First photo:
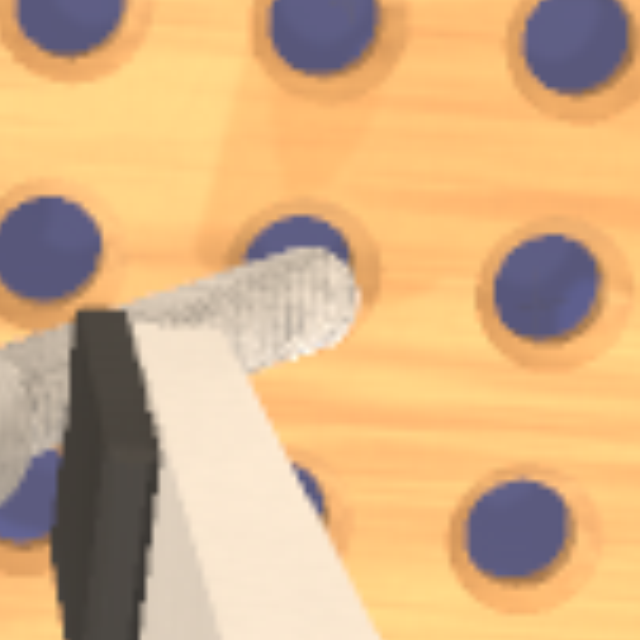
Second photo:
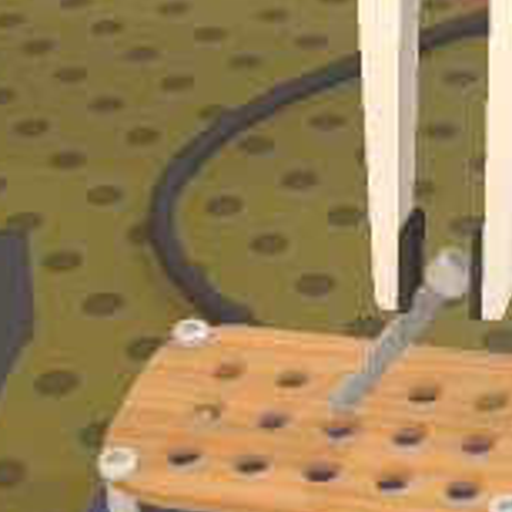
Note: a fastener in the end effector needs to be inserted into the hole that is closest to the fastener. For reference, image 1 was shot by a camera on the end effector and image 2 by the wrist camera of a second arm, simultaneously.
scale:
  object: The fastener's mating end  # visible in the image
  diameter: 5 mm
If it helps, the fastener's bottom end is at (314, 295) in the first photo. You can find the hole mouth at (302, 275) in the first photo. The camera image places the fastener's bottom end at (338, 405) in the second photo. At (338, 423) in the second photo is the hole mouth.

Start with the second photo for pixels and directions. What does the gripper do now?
Tilt the fastener's back end 33.9 degrees left and 8.5 degrees to the far side, pivoting on its tip. Then guide it straight in.
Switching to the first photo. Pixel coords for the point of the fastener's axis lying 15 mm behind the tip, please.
(168, 347)
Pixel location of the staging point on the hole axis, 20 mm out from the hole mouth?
(373, 361)
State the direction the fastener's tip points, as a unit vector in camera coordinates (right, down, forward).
[0.58, -0.15, 0.80]
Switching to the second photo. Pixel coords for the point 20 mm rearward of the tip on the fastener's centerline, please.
(399, 333)
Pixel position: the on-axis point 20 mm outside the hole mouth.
(334, 331)
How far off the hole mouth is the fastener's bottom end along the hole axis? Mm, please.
3.8 mm
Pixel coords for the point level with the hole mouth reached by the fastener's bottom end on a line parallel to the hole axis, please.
(339, 422)
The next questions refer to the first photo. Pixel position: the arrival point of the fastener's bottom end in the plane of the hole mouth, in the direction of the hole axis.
(302, 280)
